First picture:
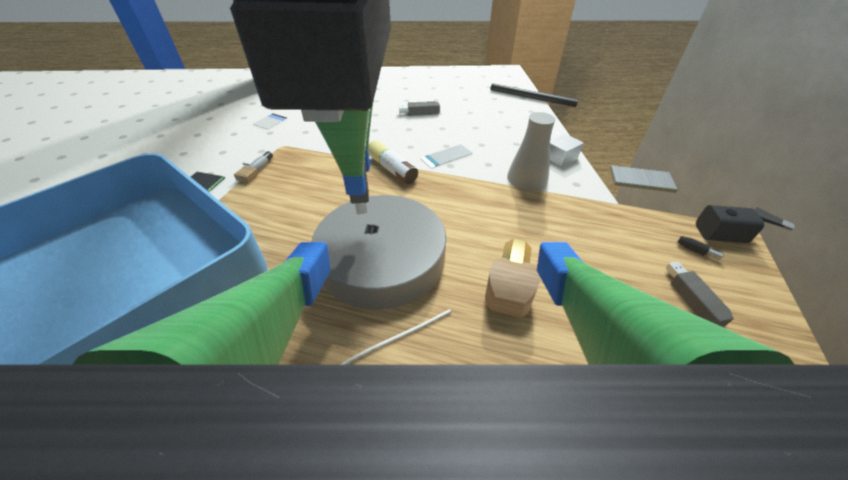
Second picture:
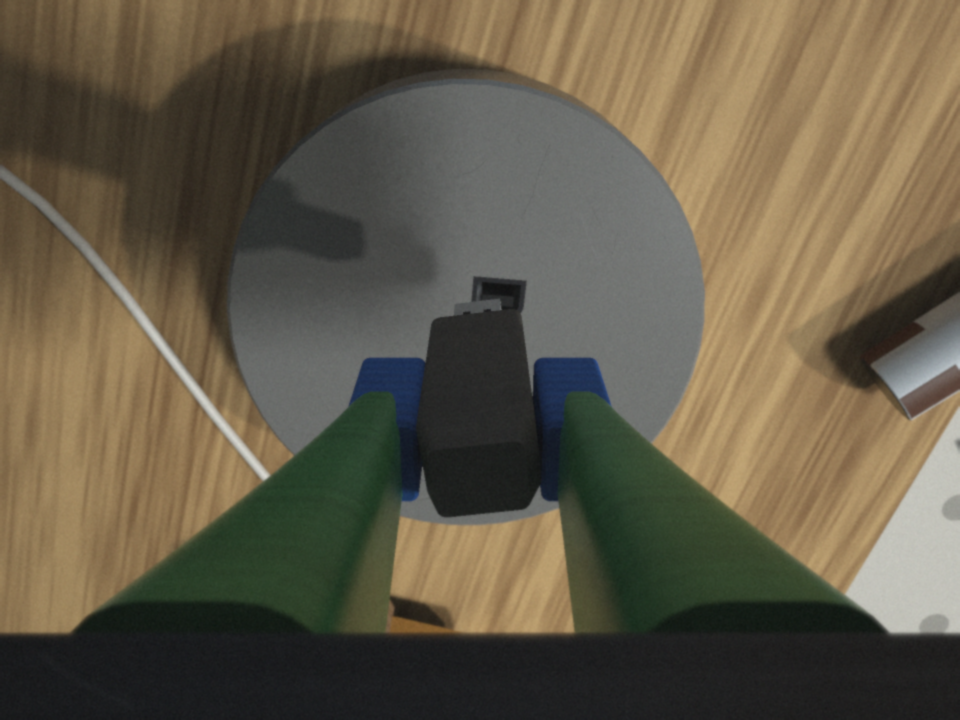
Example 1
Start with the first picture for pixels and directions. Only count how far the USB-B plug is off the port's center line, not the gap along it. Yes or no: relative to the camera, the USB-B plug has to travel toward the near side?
No
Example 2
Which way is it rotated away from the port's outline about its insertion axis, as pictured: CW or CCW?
CCW
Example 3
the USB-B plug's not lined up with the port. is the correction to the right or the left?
to the right
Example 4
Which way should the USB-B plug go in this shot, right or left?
It should go right.
